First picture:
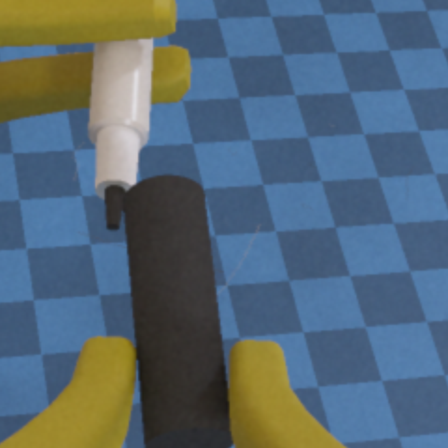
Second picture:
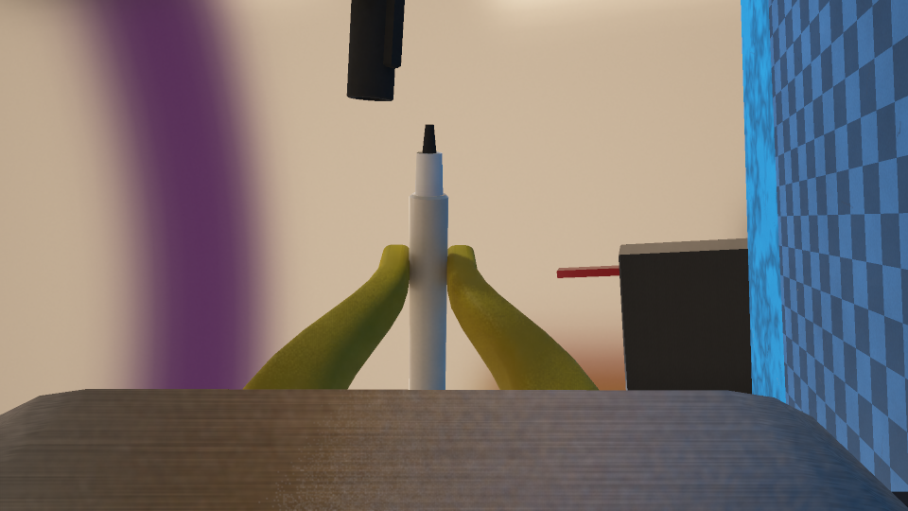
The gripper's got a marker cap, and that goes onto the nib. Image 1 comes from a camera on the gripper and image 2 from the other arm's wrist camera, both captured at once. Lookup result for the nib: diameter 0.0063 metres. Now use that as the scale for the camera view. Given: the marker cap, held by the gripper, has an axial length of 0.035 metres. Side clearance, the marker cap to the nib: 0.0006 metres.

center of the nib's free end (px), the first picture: (113, 227)
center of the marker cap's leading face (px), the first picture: (163, 196)
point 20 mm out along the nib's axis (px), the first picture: (105, 352)
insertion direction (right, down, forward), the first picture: [0.02, -0.89, 0.46]
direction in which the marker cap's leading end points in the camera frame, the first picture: [-0.10, -0.90, 0.43]
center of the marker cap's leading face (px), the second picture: (370, 99)
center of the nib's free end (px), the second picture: (429, 124)
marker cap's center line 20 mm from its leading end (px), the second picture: (374, 9)
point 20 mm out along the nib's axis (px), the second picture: (430, 29)
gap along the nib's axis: 5.0 mm
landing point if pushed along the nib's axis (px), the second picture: (370, 120)
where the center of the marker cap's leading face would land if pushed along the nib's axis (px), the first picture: (164, 164)
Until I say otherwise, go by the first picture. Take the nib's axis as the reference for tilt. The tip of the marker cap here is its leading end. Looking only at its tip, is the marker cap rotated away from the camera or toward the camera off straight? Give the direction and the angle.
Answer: Toward the camera, 2°
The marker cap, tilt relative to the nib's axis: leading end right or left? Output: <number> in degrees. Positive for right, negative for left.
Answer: -7
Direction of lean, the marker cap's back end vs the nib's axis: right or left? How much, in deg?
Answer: right, 7°
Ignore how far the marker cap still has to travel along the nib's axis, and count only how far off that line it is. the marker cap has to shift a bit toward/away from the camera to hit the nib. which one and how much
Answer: away, 15.8 mm
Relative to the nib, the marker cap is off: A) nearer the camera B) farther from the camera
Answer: A
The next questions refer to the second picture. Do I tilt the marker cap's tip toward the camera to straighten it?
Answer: No.
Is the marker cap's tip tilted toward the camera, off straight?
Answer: Yes.
